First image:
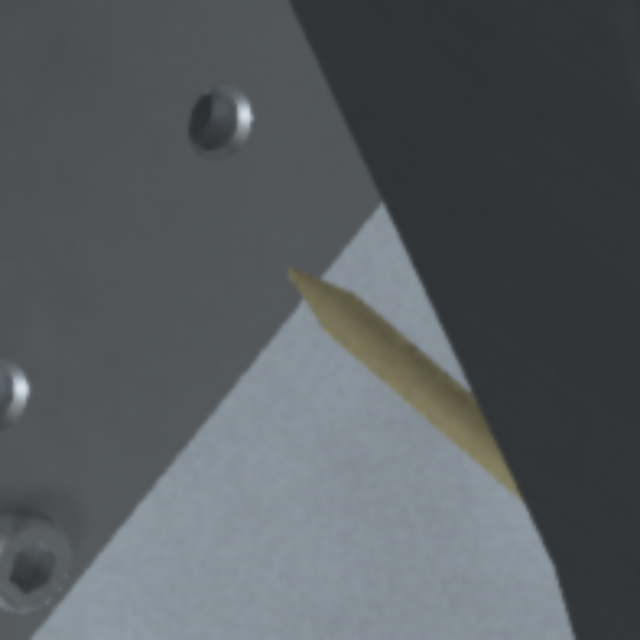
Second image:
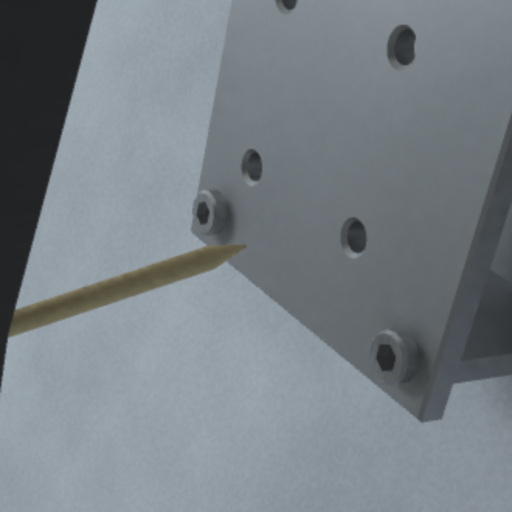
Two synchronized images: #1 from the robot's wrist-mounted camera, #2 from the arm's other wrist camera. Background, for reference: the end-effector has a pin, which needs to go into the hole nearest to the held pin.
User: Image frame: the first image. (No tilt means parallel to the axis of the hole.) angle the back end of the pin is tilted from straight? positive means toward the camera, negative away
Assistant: -14°
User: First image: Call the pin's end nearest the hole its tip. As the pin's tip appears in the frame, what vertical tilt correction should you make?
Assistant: Tip tilted down
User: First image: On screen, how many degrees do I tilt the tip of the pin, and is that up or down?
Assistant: 14°, down
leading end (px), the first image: (290, 270)
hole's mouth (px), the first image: (220, 123)
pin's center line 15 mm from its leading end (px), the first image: (463, 419)
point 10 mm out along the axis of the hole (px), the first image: (325, 168)
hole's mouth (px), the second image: (353, 237)
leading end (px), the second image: (245, 245)
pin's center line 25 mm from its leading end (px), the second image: (44, 312)
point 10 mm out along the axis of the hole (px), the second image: (279, 245)
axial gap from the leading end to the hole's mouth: 10 mm
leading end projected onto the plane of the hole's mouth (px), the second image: (319, 237)
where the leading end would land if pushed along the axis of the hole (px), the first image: (184, 221)
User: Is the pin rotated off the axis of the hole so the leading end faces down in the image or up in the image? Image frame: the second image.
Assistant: up
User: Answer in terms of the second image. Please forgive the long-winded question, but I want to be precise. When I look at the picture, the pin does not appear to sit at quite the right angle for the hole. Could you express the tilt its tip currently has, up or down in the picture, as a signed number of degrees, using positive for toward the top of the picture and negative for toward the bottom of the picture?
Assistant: +12°
